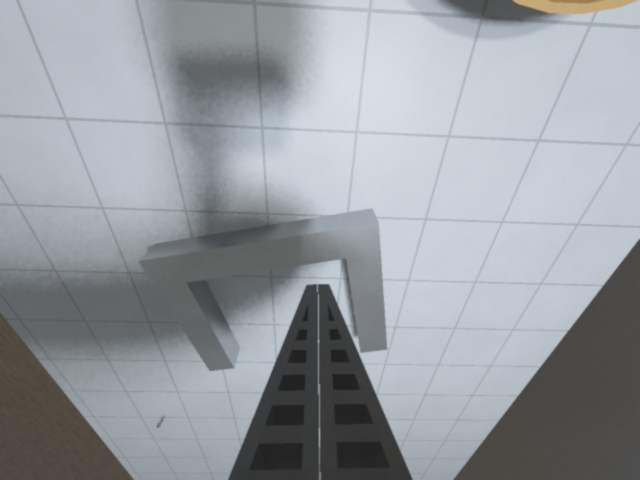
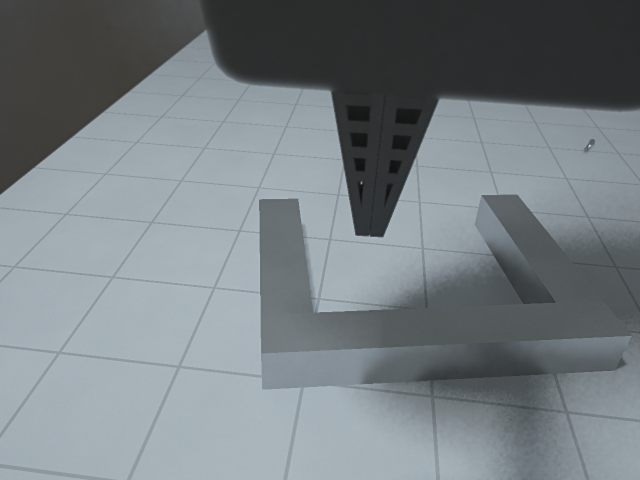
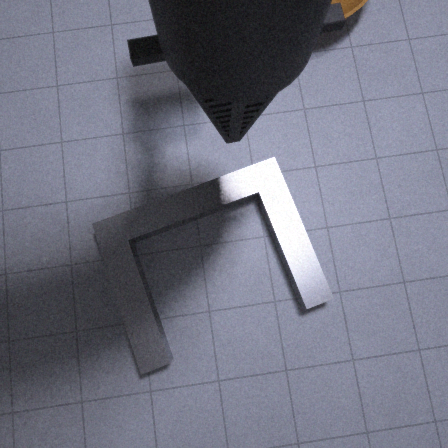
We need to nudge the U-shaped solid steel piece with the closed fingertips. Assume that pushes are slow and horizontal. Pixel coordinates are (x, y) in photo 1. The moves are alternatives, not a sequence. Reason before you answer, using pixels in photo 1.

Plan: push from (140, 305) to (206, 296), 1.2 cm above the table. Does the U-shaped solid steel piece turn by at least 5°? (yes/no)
Center of mass: (274, 285)
The line of the push goes through the center of mass.
That leaves almost no lever to turn it.
Answer: no

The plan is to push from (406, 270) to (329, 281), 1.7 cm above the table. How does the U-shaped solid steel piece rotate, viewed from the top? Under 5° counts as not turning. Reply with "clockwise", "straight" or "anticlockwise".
Center of mass: (274, 285)
Looking along the push, its line passes 0.1 cm right of the center of mass.
That leaves almost no lever to turn it.
Answer: straight

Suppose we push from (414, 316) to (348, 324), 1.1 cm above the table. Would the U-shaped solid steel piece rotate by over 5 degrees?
Center of mass: (274, 285)
Looking along the push, its line passes 5.4 cm left of the center of mass.
Pushing on the left turns it clockwise.
Answer: Yes.

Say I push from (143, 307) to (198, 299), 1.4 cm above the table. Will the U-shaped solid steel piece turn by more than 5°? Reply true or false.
Center of mass: (274, 285)
Looking along the push, its line passes 0.1 cm right of the center of mass.
That leaves almost no lever to turn it.
Answer: false

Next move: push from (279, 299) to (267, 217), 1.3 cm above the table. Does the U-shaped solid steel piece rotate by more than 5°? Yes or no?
Center of mass: (274, 285)
Looking along the push, its line passes 0.2 cm right of the center of mass.
That leaves almost no lever to turn it.
Answer: No

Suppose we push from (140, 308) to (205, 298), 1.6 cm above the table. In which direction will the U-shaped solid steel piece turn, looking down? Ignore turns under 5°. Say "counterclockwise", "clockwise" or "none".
Center of mass: (274, 285)
Looking along the push, its line passes 0.1 cm left of the center of mass.
That leaves almost no lever to turn it.
Answer: none
